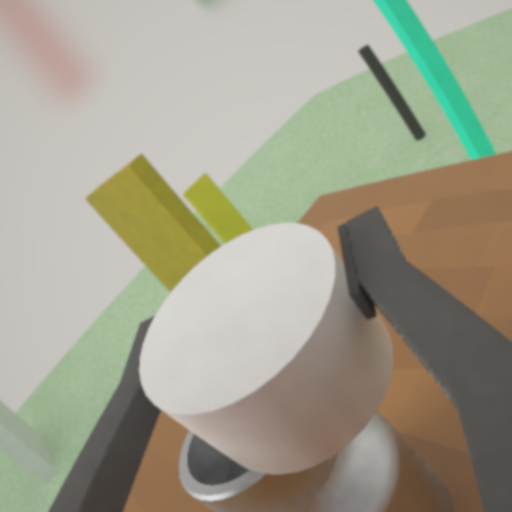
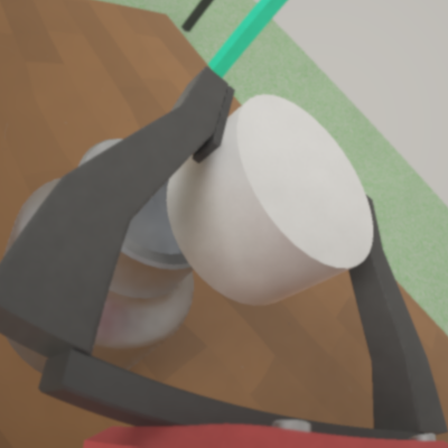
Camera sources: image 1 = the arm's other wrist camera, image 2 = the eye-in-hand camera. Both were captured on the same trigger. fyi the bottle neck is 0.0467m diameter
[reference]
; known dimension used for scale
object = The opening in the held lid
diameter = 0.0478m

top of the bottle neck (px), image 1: (235, 428)
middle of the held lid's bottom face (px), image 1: (297, 380)
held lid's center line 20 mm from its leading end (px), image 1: (254, 335)
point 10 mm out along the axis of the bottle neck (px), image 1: (212, 408)
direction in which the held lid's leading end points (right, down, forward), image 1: [0.52, 0.67, 0.53]
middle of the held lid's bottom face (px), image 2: (239, 223)
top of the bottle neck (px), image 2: (152, 196)
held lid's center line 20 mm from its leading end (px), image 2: (285, 193)
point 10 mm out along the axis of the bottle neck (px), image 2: (169, 175)
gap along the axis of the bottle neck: 6.8 mm
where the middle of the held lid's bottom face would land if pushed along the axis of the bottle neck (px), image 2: (227, 235)
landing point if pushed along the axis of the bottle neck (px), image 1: (312, 395)

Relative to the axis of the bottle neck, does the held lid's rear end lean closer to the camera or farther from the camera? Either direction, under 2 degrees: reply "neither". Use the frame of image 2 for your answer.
closer

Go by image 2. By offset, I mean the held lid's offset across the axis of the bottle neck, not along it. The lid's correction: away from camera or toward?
Toward the camera.

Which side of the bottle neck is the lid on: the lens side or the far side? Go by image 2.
the far side

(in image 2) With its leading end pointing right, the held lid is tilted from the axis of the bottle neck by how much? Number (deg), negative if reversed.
-8

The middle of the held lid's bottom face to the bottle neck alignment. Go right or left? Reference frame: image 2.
left

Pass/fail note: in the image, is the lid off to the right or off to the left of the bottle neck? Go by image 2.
Off to the right

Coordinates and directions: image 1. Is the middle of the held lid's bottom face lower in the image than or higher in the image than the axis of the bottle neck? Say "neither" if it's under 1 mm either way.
higher

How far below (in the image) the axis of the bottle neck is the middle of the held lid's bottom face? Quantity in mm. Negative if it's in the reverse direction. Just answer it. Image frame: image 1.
-21.3

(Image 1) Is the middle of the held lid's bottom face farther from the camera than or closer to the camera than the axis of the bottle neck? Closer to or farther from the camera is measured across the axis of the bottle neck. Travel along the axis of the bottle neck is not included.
closer

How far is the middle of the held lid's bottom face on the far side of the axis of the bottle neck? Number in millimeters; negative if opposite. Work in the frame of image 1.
-16.0
